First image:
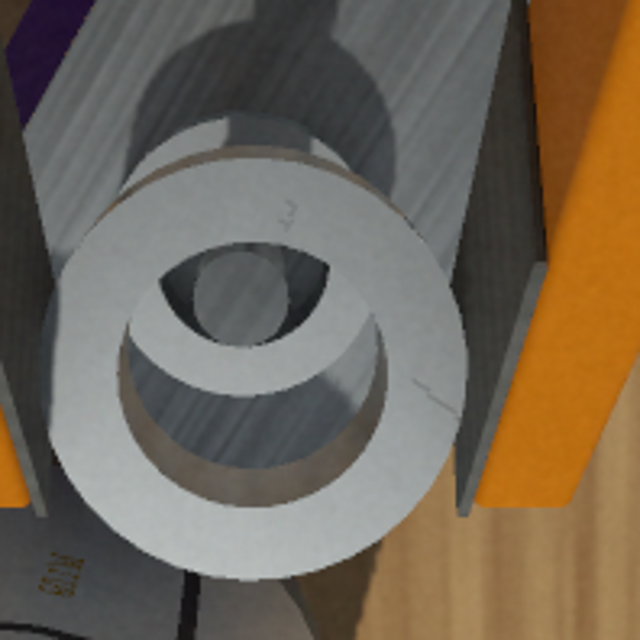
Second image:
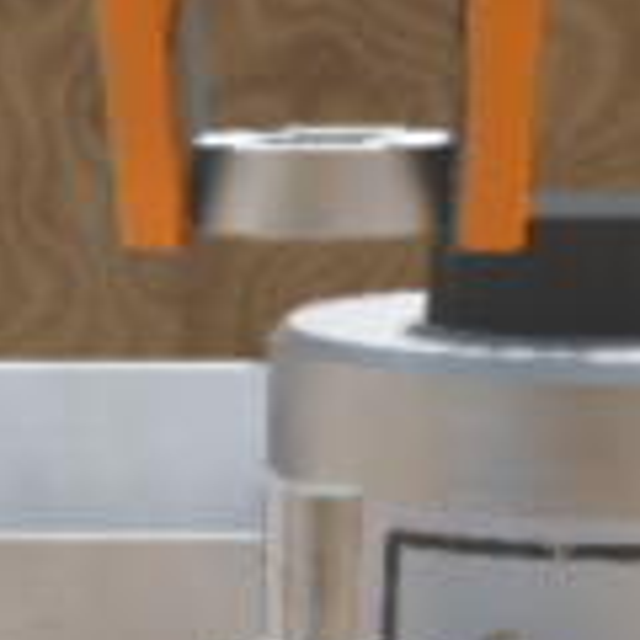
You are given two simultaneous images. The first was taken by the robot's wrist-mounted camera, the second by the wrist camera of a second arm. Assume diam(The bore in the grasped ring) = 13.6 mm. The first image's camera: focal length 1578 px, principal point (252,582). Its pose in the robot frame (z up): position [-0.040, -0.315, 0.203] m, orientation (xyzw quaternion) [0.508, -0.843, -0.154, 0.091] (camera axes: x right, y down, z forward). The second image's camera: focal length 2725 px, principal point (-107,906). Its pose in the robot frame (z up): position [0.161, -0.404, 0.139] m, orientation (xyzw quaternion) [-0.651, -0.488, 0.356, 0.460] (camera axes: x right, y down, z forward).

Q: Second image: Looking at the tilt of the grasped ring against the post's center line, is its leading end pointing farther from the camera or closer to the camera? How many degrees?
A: 0 deg

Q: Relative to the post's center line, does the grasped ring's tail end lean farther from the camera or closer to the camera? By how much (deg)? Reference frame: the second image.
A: 0 deg

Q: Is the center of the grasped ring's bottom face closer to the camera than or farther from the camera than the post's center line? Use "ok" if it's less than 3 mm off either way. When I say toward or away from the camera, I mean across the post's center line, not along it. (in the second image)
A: ok

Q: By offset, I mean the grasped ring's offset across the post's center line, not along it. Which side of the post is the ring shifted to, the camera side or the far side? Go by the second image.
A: The camera side, 1.5 mm.
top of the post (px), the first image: (240,300)
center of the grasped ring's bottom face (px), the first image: (252,348)
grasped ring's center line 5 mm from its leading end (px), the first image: (252,369)
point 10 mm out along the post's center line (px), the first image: (239,329)
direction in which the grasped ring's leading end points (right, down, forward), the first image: [0.00, -0.35, 0.94]
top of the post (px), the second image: (323,489)
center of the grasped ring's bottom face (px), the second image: (322,226)
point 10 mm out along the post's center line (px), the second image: (328,374)
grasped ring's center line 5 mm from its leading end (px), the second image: (323,165)
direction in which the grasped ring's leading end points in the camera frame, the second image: [0.02, 0.95, 0.32]
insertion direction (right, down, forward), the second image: [0.01, 0.95, 0.32]
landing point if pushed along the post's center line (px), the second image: (312,492)
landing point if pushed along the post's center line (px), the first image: (253,277)
